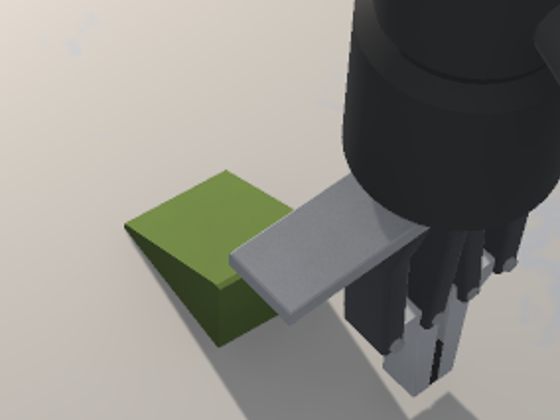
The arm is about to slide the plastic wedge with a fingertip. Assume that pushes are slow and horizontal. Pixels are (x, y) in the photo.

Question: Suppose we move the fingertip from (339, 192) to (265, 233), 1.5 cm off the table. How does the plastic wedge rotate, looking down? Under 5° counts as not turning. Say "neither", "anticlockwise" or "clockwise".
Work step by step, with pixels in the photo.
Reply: In the photo, it goes mostly left.
The center of mass is at (236, 255). Projected to the push's height, it's at (236, 248).
The push's line passes through the center of mass.
Pushing left, through the center of mass, slides it with almost no turn.
Answer: neither
